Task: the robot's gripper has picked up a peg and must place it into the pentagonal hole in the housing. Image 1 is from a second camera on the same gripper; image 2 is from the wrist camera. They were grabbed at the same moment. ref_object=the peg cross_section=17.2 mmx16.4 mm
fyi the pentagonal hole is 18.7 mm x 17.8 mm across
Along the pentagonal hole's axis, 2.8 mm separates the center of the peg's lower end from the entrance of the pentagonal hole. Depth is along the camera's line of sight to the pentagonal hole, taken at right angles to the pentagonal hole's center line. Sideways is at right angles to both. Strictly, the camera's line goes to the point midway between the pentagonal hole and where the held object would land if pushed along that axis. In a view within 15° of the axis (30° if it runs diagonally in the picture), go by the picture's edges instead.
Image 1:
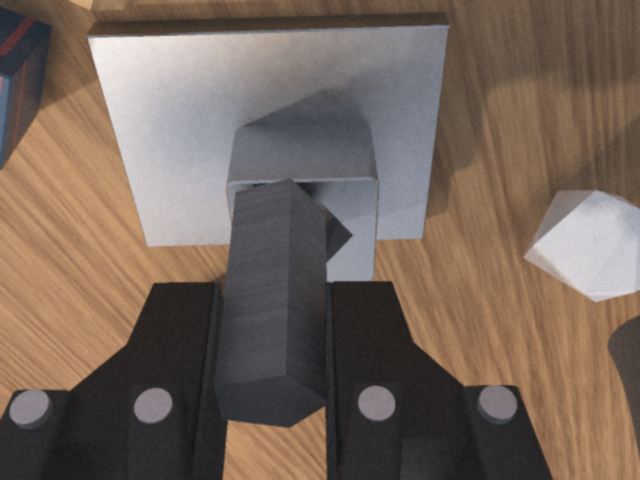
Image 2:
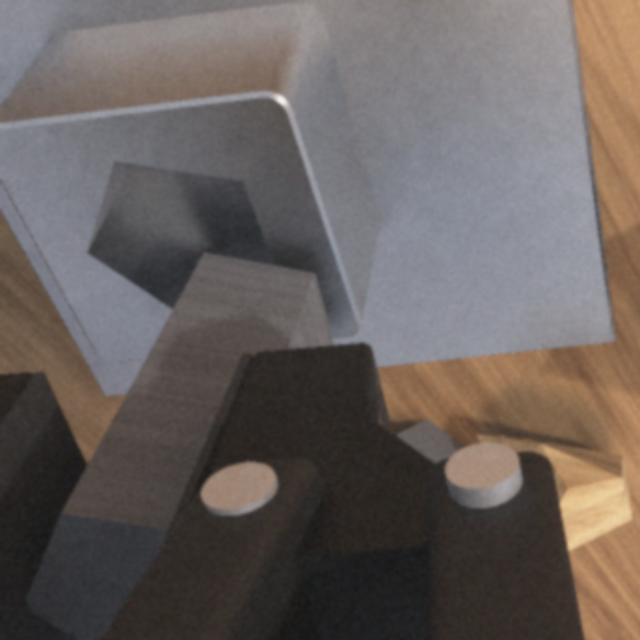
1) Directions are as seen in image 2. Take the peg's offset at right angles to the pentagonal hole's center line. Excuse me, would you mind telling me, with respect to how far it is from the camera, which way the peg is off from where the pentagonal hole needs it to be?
Too far from the camera
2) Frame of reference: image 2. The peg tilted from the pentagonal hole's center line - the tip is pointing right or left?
right
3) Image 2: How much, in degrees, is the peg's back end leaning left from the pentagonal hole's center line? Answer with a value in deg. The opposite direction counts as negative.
4
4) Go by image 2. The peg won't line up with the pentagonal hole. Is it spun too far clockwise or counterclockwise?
It's spun 2° too far clockwise.
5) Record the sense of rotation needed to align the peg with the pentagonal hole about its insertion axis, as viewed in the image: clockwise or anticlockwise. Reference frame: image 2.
anticlockwise
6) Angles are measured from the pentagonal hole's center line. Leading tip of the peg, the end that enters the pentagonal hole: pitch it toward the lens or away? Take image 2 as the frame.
Toward the lens
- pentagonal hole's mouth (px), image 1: (304, 236)
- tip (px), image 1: (277, 211)
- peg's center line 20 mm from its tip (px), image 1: (273, 298)
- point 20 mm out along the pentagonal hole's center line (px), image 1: (305, 311)
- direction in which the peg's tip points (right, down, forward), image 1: [-0.02, -0.75, 0.66]
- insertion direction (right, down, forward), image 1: [-0.02, -0.67, 0.74]
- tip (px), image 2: (256, 326)
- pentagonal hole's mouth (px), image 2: (183, 241)
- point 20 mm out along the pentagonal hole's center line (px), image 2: (128, 374)
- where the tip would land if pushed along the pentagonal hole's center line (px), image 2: (261, 309)
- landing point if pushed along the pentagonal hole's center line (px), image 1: (277, 202)
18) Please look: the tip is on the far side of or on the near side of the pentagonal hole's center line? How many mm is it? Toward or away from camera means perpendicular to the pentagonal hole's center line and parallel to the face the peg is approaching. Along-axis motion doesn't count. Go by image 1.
near side, 9 mm
